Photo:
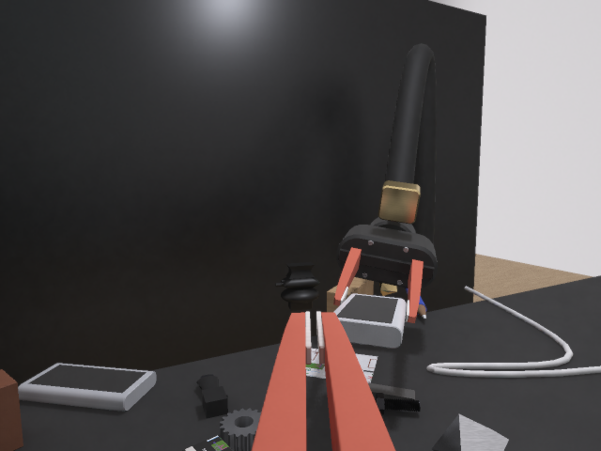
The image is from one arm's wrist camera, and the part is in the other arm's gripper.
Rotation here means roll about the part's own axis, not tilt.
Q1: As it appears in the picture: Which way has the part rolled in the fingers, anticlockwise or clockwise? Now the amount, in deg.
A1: Anticlockwise, 7°

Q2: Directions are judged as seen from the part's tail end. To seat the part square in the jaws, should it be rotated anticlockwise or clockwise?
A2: Anticlockwise

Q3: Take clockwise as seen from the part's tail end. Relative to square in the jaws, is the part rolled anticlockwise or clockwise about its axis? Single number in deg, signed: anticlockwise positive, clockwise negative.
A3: -7
